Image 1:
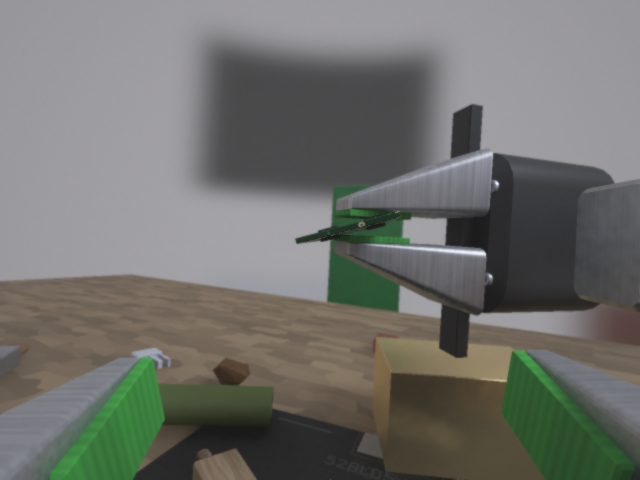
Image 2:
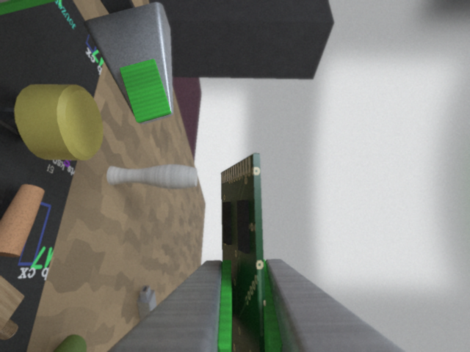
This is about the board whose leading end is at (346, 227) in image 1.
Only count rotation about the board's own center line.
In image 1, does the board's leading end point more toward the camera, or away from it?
toward
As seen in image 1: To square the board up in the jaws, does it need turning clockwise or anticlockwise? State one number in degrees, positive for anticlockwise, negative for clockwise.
-17
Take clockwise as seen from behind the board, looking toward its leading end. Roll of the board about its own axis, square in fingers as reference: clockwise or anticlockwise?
clockwise
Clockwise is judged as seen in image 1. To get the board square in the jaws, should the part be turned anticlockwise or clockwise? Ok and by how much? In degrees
clockwise, 17°
